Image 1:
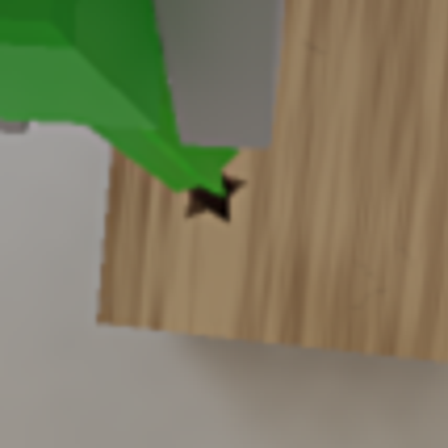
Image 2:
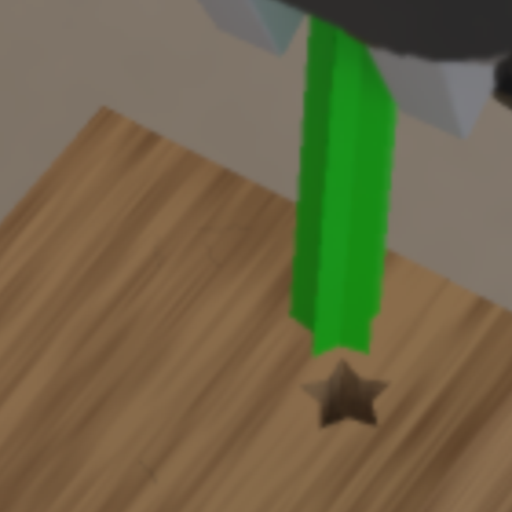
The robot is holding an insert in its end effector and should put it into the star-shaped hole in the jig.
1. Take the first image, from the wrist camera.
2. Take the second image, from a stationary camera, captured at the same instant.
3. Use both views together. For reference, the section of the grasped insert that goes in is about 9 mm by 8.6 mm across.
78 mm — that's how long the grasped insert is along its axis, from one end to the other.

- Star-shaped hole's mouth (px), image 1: [210, 190]
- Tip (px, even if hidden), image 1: [202, 162]
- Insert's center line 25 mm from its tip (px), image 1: [161, 120]
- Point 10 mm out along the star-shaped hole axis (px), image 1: [198, 178]
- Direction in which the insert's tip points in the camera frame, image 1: [0.07, -0.12, 0.99]
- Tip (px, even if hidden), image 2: [336, 328]
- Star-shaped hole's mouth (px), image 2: [345, 396]
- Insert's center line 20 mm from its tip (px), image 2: [346, 199]
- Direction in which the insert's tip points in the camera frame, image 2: [0.01, 0.72, 0.70]
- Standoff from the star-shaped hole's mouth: 12.2 mm
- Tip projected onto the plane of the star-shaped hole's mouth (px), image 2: [332, 404]
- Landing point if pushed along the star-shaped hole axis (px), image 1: [215, 178]

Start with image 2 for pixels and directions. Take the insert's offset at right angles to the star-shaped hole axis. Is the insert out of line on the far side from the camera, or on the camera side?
On the camera side, 1.1 mm.

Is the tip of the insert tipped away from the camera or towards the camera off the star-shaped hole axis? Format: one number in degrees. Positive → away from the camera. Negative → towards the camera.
0

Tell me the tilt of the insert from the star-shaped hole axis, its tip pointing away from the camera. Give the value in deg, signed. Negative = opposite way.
0

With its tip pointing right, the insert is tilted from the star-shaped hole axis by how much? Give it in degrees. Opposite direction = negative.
-1

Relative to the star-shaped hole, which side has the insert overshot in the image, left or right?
Left

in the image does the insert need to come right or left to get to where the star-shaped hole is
right
